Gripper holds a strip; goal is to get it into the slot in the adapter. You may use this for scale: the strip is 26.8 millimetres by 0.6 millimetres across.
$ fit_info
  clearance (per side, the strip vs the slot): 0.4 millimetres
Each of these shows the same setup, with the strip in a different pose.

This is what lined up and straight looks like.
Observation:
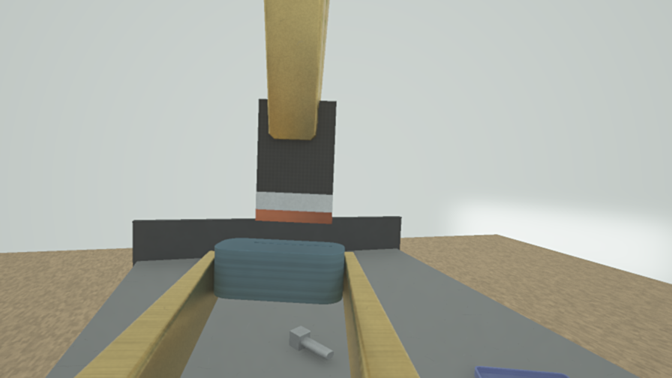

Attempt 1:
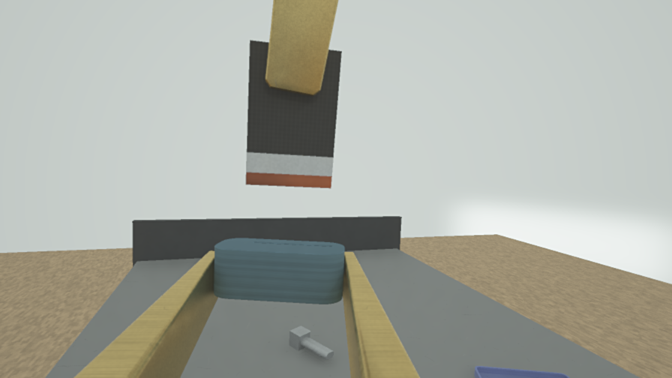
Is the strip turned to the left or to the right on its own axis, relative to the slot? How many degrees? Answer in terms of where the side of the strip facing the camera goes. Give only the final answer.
13 degrees right

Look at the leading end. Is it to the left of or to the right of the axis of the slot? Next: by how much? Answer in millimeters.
2 mm left

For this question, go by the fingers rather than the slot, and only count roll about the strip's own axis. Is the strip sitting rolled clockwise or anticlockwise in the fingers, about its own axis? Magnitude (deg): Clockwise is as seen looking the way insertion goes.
0 degrees

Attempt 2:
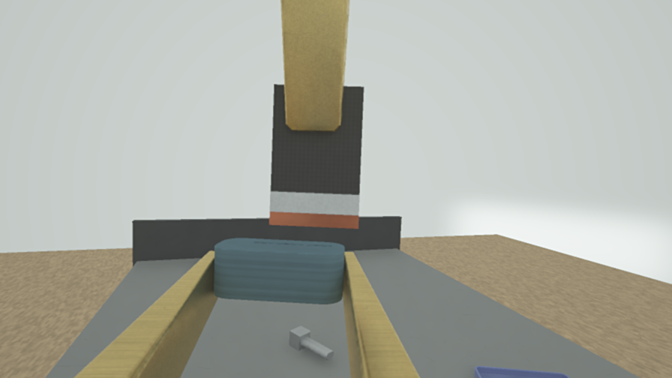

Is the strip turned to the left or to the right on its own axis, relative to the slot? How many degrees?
0 degrees

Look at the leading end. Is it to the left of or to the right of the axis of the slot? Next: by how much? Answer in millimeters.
6 mm right

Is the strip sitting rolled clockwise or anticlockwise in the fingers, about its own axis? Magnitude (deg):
0 degrees

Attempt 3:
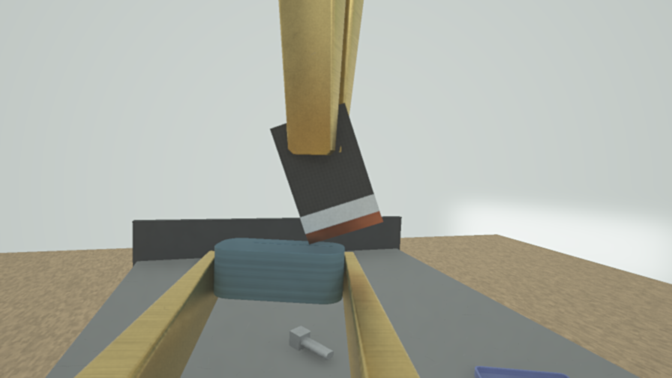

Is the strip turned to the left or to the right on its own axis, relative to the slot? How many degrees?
2 degrees left

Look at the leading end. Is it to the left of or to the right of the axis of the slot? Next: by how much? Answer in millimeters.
18 mm right

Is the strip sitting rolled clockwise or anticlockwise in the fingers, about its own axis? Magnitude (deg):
17 degrees anticlockwise

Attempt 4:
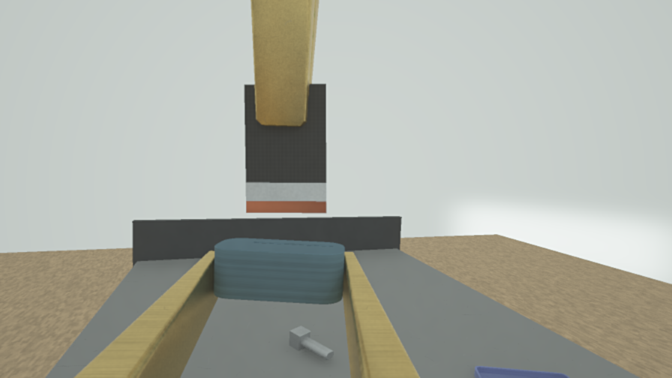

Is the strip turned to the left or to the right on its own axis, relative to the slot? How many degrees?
0 degrees

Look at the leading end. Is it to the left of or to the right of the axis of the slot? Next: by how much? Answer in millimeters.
3 mm left

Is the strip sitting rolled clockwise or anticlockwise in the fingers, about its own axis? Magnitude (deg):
0 degrees

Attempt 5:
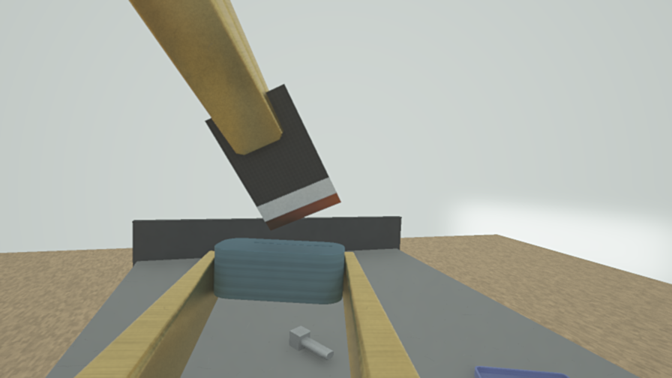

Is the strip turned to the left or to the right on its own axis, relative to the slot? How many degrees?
0 degrees

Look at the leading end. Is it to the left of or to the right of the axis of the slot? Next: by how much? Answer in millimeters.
4 mm right

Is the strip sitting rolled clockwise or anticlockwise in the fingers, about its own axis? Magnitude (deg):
0 degrees

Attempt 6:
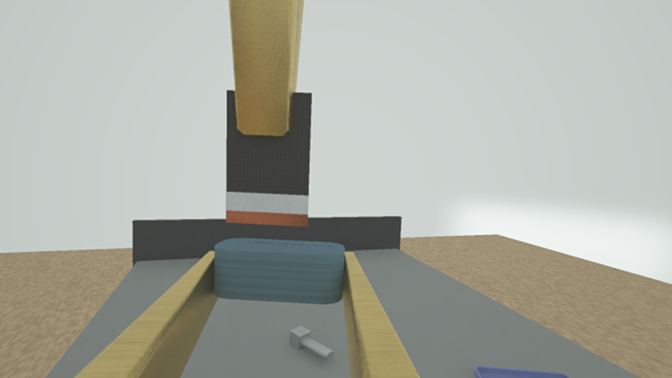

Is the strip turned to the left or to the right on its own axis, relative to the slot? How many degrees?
1 degree left

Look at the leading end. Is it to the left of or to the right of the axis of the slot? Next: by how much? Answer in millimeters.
9 mm left

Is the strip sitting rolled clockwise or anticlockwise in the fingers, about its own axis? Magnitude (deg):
0 degrees

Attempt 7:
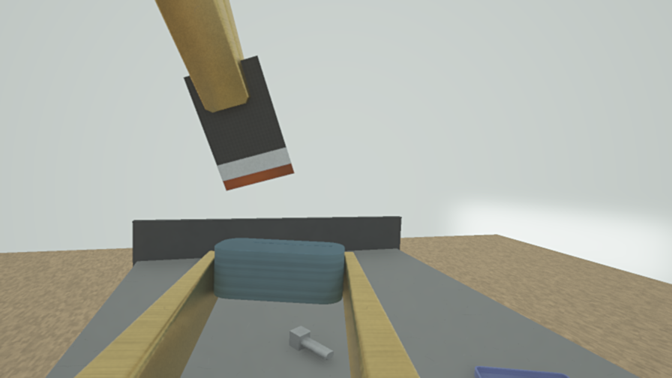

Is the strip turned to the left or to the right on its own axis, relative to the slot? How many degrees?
0 degrees

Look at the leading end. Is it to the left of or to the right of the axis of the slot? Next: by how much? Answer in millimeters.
12 mm left

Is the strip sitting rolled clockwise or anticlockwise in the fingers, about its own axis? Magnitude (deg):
0 degrees
